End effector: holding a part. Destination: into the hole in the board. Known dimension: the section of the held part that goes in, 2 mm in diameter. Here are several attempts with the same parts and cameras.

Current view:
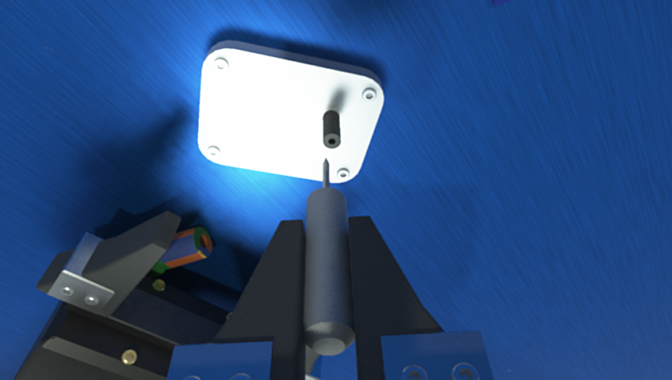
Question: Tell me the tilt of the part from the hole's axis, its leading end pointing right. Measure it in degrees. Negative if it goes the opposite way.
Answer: 0
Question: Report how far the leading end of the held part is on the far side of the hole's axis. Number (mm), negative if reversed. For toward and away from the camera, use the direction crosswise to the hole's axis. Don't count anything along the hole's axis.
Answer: -1
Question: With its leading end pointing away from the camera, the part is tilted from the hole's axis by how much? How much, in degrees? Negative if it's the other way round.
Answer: 2
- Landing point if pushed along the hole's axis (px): (325,138)
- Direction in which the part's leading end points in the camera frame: [-0.02, -0.64, 0.77]

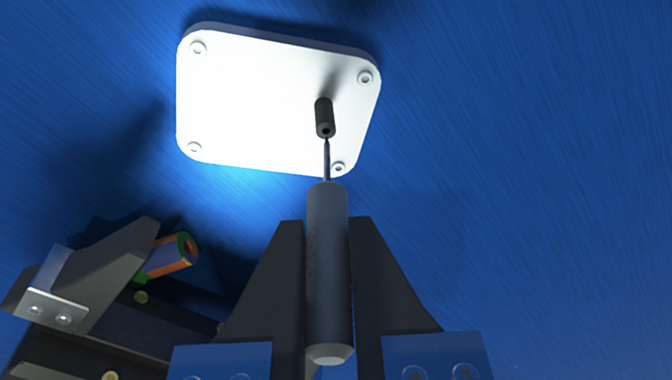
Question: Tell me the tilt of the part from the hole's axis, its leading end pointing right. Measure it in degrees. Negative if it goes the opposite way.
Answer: 4
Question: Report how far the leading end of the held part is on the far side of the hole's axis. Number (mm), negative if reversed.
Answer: 2
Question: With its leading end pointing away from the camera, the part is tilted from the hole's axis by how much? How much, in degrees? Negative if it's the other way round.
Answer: -12
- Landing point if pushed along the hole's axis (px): (326,136)
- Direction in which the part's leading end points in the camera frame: [-0.02, -0.81, 0.59]

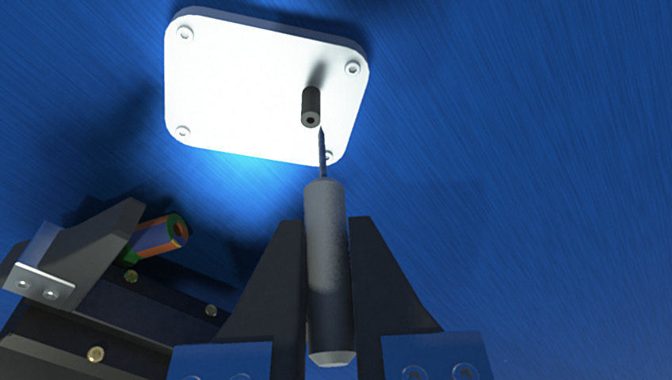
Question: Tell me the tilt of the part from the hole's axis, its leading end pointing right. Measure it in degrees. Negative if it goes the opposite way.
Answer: -2
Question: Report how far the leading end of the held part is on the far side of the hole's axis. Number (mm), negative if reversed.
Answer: -1
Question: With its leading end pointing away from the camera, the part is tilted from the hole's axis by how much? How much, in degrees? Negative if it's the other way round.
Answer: -19
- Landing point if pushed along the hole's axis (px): (320,116)
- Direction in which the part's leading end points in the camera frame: [-0.06, -0.89, 0.46]

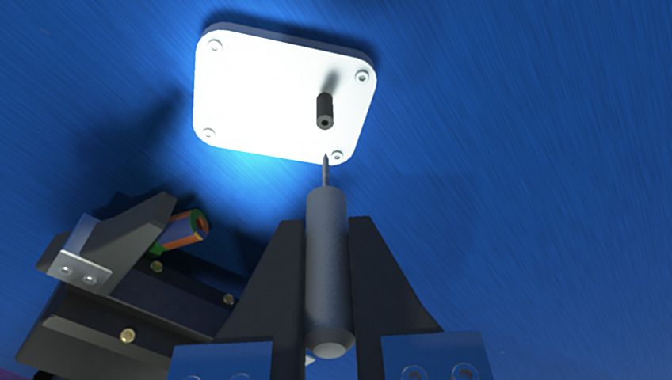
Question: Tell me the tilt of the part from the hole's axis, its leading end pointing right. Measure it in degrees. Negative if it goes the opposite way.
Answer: 0
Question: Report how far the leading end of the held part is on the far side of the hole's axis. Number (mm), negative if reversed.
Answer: 0
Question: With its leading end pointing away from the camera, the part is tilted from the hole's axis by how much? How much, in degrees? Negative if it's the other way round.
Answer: 0
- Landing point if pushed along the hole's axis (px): (324,123)
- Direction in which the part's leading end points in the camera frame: [-0.02, -0.68, 0.74]

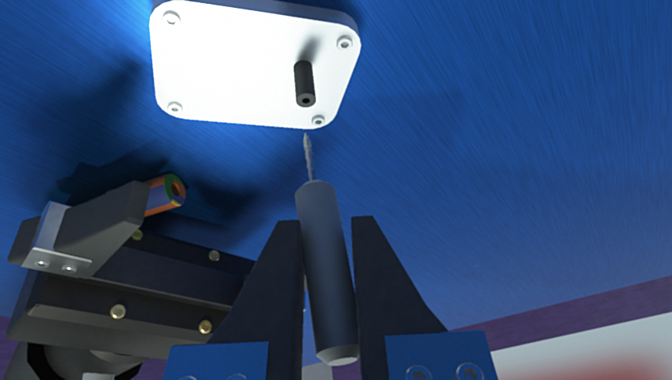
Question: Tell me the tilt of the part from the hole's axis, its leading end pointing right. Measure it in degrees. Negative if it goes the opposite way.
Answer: -3
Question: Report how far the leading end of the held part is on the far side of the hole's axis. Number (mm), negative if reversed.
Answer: 2
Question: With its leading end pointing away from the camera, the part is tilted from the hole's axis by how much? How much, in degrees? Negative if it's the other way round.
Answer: 0
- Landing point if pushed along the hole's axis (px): (303,106)
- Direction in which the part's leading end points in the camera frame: [-0.16, -0.83, 0.53]
